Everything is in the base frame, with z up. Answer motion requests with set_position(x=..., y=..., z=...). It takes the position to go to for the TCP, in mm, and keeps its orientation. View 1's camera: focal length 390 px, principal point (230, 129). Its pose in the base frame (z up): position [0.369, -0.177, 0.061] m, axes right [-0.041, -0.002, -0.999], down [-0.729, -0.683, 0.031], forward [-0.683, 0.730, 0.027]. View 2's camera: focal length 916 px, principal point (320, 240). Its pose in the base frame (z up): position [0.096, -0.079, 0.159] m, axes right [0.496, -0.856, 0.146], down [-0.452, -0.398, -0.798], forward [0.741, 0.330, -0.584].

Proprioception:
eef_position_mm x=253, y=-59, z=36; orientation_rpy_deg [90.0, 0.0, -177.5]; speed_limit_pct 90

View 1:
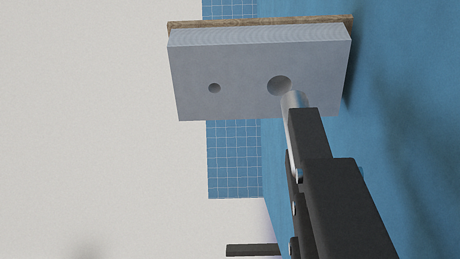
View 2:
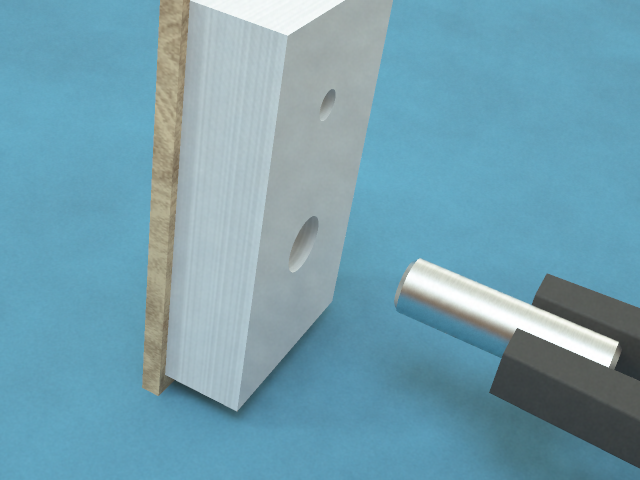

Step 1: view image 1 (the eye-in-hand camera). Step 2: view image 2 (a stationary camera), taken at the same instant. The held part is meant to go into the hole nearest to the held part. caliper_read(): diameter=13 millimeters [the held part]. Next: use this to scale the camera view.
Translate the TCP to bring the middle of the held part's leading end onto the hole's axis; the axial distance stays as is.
set_position(x=246, y=-59, z=40)

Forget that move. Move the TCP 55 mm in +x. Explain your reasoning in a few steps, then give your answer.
Now at x=253, y=-59, z=36
Move by x=55, y=0, z=0
x: 253 + 55 = 308
y: -59 + 0 = -59
z: 36 + 0 = 36
=> set_position(x=308, y=-59, z=36)
